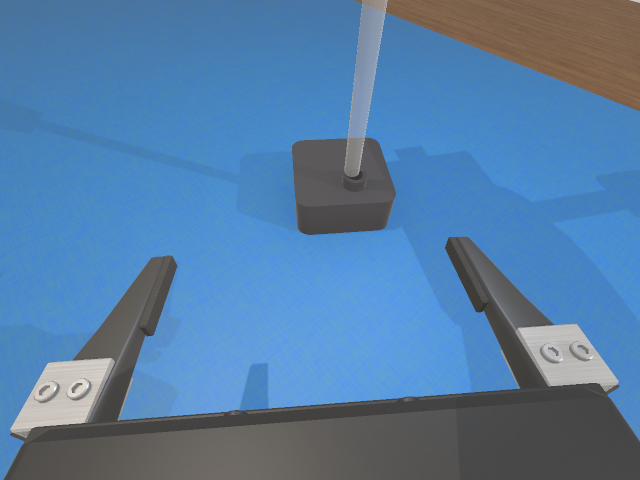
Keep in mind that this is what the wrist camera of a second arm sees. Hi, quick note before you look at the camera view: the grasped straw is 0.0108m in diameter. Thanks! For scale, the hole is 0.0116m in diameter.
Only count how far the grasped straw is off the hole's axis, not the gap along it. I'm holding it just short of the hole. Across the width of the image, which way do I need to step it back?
To the right.
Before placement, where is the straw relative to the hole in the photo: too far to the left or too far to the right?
It's too far to the left.
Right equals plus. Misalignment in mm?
-2.8 mm
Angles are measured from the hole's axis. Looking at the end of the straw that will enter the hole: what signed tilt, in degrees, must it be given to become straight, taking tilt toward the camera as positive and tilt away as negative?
5.2°
